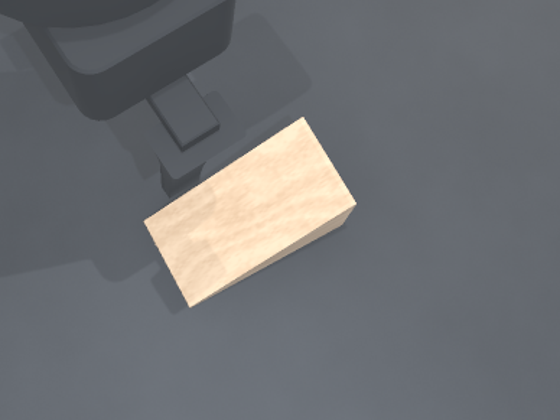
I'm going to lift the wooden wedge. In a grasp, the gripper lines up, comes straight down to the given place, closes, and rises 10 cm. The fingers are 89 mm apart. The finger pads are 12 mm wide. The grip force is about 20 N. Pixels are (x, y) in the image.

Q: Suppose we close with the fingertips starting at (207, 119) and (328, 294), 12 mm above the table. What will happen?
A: It's held firmly, and lifts cleanly.
